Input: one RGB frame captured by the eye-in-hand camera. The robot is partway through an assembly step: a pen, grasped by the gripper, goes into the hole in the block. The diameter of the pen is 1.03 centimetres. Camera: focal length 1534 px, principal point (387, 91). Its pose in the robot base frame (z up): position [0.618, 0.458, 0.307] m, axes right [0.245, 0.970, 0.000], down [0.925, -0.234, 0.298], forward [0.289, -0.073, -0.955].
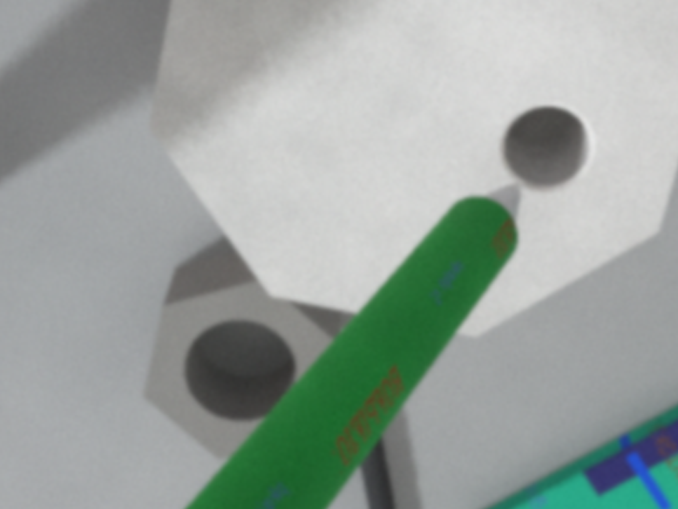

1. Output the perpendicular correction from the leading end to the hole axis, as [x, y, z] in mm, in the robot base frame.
[6.0, 5.6, 0.0]
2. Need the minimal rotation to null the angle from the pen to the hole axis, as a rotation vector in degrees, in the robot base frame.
[-21, 4, 0]
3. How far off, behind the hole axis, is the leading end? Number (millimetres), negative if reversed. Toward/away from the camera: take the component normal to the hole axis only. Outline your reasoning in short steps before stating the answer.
Leading end at (519, 184), hole at (547, 147)
Gap along the axis ≈ 28.2 mm
Pushed straight in, it lands at (504, 121)
Its miss has a component of 36.4 px toward the viewer
Scale that way ≈ 5.9 px/mm
Offset = 36.4 / 5.9 = 6.2 mm
Answer: -6.2
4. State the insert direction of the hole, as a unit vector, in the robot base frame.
[0.00, 0.00, -1.00]
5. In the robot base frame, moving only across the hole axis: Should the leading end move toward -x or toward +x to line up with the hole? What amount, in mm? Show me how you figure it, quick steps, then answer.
Move to the right ≈ 5.5 mm, along [-0.02, 1.00, 0.00]
Move away from the viewer ≈ 6.2 mm, along [1.00, 0.02, 0.00]
x: 5.5 × -0.02 + 6.2 × 1.0 = 6.1 mm
Answer: +x, 6.1 mm
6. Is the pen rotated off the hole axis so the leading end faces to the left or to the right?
right
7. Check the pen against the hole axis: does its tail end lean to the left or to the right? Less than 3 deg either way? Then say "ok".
left
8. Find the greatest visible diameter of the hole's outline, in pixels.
87 px
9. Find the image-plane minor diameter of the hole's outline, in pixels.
81 px
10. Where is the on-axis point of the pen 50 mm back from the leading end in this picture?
(392, 342)
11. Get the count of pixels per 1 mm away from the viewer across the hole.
5.9
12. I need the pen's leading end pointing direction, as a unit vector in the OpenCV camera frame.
[0.36, -0.30, 0.88]
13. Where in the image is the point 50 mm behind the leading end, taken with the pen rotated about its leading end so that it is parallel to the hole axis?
(556, 345)
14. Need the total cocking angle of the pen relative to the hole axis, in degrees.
21 deg
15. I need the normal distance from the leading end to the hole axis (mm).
8.3 mm
